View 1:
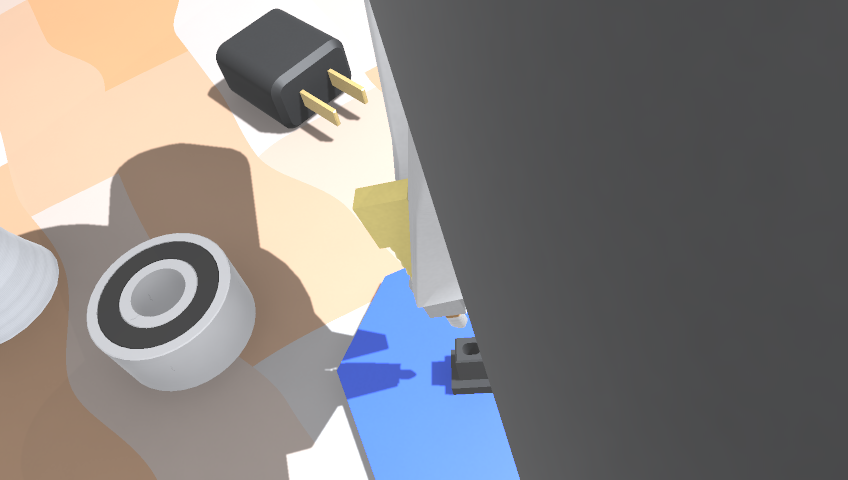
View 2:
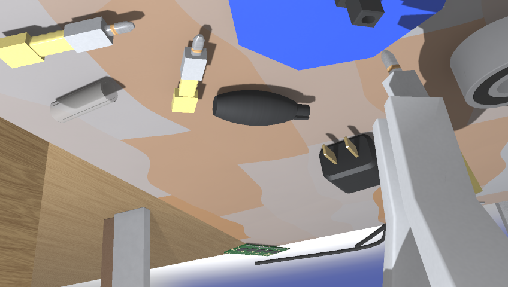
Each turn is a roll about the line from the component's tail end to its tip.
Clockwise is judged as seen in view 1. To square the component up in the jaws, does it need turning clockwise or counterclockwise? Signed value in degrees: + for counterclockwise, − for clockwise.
16
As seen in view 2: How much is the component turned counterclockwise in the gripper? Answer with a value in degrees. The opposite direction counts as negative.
-16
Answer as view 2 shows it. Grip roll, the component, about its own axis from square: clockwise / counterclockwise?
Clockwise
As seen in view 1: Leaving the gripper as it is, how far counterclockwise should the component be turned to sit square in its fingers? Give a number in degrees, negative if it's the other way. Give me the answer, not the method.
16
